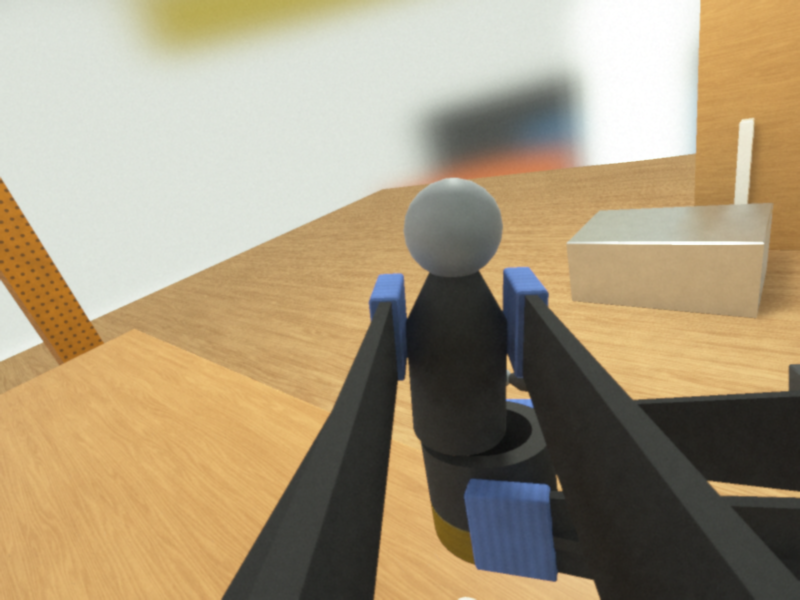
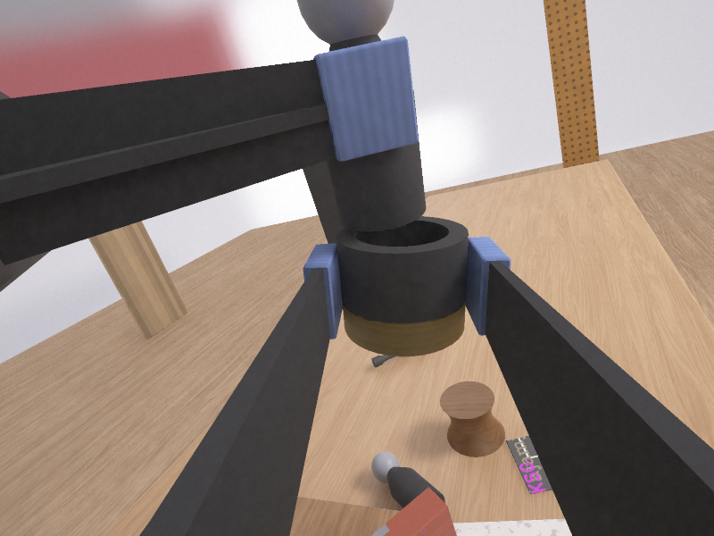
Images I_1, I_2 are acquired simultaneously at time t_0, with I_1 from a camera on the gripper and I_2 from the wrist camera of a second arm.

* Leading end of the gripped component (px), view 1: (458, 425)
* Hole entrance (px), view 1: (483, 429)
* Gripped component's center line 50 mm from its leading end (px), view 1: (453, 252)
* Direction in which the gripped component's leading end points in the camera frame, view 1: [0.07, 0.93, 0.35]
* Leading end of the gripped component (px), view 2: (382, 214)
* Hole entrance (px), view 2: (400, 231)
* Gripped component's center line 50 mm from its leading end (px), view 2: (350, 18)
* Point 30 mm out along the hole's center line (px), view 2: (398, 119)
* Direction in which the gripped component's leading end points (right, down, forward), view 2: [0.18, 0.86, 0.47]
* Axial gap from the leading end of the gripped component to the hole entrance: 3.9 mm
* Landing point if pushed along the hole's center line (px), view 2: (383, 227)
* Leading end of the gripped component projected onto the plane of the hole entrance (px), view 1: (460, 437)
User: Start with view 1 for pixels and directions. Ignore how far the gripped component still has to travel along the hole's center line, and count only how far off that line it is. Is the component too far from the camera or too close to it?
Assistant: Too close to the camera, by 3.4 mm.
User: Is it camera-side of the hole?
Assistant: Yes.
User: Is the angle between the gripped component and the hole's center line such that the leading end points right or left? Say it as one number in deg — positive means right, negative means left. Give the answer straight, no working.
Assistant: -5
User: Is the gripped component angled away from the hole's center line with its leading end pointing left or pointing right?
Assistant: Left
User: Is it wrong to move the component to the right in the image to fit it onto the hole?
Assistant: No
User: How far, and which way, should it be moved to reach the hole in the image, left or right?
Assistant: 6.9 mm right
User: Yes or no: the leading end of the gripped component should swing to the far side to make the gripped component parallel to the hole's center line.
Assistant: No
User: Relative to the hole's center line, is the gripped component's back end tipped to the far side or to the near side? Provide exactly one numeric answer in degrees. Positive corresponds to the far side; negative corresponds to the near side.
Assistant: -8
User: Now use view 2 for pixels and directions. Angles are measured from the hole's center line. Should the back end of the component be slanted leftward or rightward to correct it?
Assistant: It should be slanted rightward.
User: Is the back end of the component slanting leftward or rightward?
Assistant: It slants leftward.
